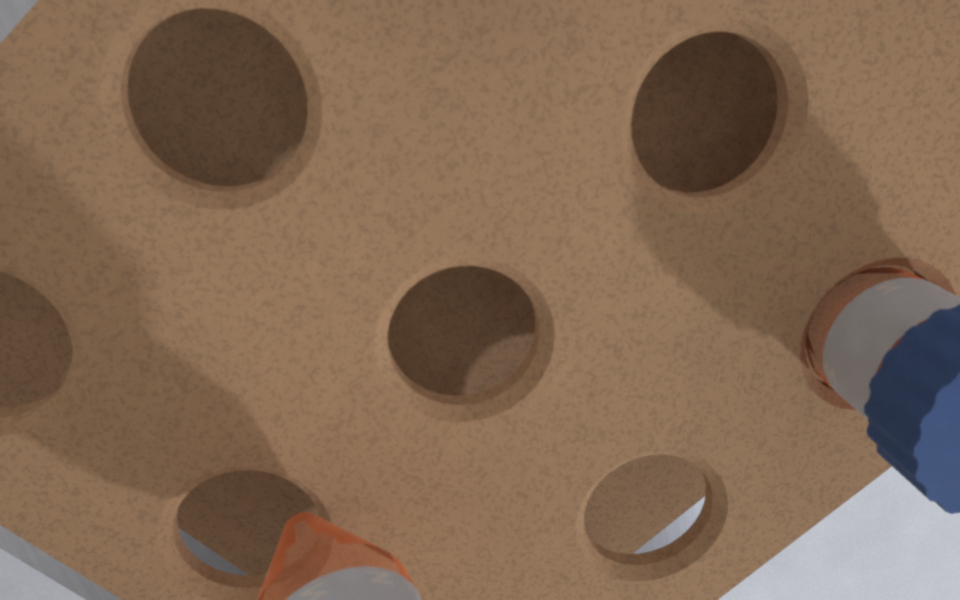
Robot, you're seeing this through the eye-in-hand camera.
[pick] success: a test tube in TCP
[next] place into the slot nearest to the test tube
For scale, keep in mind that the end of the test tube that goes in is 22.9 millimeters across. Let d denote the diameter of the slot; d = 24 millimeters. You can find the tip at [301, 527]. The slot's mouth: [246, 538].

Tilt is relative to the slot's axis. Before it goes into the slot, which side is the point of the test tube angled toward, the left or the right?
It's angled toward the left.
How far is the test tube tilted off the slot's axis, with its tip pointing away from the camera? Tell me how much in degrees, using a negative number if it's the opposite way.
4
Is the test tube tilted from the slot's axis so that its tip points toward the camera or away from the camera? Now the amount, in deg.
4 degrees away
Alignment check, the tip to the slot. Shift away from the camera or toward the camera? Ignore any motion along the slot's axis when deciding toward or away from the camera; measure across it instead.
away
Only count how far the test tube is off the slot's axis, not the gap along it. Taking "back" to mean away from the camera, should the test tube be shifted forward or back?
back
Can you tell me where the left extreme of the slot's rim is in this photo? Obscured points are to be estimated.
[170, 532]
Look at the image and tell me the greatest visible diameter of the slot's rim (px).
150
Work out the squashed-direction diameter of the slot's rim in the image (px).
118
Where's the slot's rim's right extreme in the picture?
[320, 545]
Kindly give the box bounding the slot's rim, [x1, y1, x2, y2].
[170, 477, 320, 596]
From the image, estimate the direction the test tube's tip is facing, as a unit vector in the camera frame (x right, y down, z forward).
[-0.40, -0.33, 0.85]
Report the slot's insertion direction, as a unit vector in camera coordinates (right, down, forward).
[-0.14, -0.37, 0.92]
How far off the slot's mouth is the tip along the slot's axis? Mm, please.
2 mm
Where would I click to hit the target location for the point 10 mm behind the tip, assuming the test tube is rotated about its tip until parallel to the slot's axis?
[297, 570]
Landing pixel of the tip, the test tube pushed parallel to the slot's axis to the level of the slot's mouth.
[302, 519]
